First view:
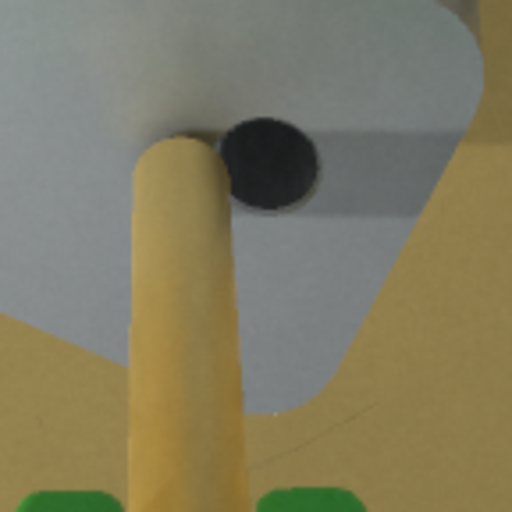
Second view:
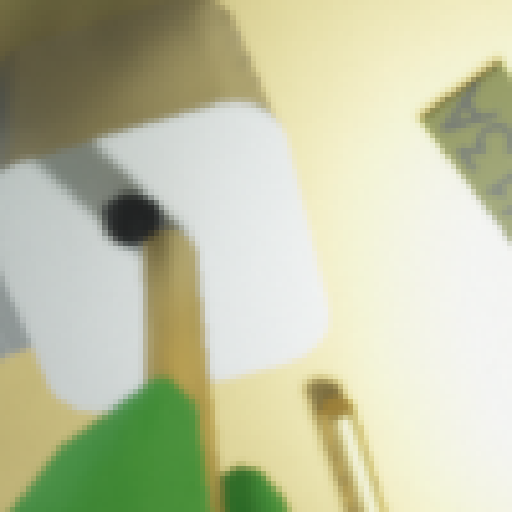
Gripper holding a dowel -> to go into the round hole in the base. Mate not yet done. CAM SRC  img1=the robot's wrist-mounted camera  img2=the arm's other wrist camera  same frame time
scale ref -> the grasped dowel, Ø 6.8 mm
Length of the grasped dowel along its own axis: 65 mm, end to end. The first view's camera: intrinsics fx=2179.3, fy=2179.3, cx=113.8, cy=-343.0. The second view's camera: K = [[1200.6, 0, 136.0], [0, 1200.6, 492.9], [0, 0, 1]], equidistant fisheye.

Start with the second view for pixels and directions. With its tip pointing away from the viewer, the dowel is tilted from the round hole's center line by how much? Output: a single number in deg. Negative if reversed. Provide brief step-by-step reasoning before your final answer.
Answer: If it were straight, the dowel would be seen about 30° from end-on
It's seen about 25° from end-on
Its rear end leans 30 - 25 = 5° toward the viewer, so its tip points away from the viewer
Answer: 5
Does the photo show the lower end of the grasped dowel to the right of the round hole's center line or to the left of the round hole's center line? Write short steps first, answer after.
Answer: Tip at [170, 252], round hole at [132, 221]
Gap along the axis ≈ 0.4 mm
Pushed straight in, it lands at [170, 251]
Its miss has a component of 32.4 px to the right
Scale that way ≈ 8.49 px/mm
Offset = 32.4 / 8.49 = 3.8 mm
Answer: right
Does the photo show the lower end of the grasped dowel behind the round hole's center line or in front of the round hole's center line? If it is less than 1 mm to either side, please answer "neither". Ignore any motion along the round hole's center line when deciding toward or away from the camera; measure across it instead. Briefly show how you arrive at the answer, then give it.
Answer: The second view: tip at [170, 252], round hole at [132, 221]
The first view: tip at [180, 175], round hole at [266, 167]
Let g be the gap along the axis, d the offset away from the second view's camera, and s the offset to the right in the second view
s ≈ 3.8 mm
In the second view it looks 4.3 mm out along the axis: 0.47 g + 0.88 d - 0.03 s = 4.3
In the first view it looks 1.2 mm out along the axis: 0.5 g - 0.4 d + 0.77 s = 1.2
Solving: g = 0.4 mm, d = 4.8 mm
Answer: behind
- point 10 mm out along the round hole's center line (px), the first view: [259, 243]
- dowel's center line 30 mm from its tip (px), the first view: [187, 440]
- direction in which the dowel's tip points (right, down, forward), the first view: [0.02, -0.28, 0.96]
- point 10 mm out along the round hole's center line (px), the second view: [138, 263]
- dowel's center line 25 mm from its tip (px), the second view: [175, 358]
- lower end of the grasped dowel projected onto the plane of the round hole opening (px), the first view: [181, 172]
